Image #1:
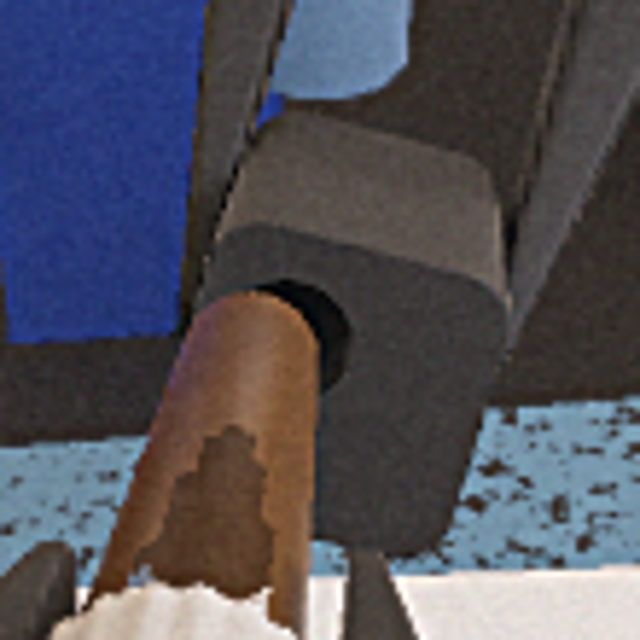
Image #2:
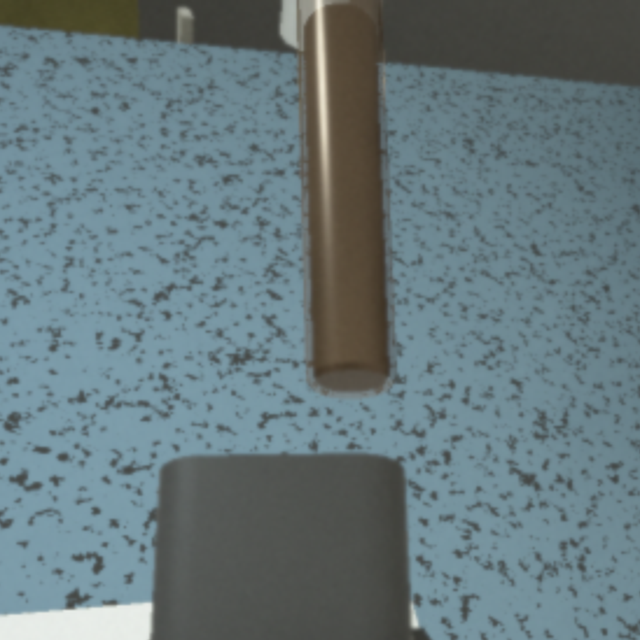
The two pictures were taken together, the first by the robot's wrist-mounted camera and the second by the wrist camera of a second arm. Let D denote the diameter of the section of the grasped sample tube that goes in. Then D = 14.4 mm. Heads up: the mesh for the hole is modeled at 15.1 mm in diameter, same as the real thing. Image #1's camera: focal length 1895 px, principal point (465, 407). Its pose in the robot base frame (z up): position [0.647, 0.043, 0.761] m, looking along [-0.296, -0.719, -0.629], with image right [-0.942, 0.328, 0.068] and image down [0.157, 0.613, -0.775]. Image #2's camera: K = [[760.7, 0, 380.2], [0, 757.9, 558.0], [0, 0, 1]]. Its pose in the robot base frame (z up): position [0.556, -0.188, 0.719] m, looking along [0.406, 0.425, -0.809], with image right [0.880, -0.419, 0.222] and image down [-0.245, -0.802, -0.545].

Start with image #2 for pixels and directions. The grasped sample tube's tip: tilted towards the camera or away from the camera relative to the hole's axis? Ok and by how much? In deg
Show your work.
Tip at (351, 385)
50 mm back along its center line: (342, 96)
If it were straight, that would be at (346, 133)
The difference has a component of 40.1 px towards the camera
At about 4.92 px/mm, that's 40.1 / 4.92 = 8.2 mm
Its back end leans asin(8.2 / 50) = 9° that way, so its tip points away from the camera
=> 9° away

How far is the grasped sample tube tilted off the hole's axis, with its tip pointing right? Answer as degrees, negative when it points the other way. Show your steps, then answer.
Tip at (351, 385)
50 mm back along its center line: (342, 96)
If it were straight, that would be at (346, 133)
The difference has a component of 3.6 px left
At about 5.84 px/mm, that's 3.6 / 5.84 = 0.6 mm
Its back end leans asin(0.6 / 50) = 1° that way, so its tip points right
=> 1

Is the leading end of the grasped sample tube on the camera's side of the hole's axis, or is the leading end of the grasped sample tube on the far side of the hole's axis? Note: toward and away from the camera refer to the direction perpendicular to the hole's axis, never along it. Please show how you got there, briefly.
Image #2: tip at (351, 385), hole at (330, 488)
Image #1: tip at (250, 356), hole at (287, 342)
Let g be the gap along the axis, d the offset away from image #2's camera, and s the offset to the right in image #2
s ≈ 3.7 mm
In image #2 it looks 16.2 mm out along the axis: 0.93 g - 0.37 d + 0.01 s = 16.2
In image #1 it looks 2.4 mm out along the axis: 0.36 g + 0.93 d - 0.04 s = 2.4
Solving: g = 16.0 mm, d = -3.5 mm
=> Camera's side
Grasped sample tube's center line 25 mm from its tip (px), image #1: (239, 412)
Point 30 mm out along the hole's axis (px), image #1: (265, 446)
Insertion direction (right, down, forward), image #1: [-0.01, -0.38, 0.92]
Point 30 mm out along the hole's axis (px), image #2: (328, 322)
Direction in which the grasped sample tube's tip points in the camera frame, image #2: [0.04, 0.99, -0.12]
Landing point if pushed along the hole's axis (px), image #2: (354, 479)
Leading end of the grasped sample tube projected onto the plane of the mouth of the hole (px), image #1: (263, 306)
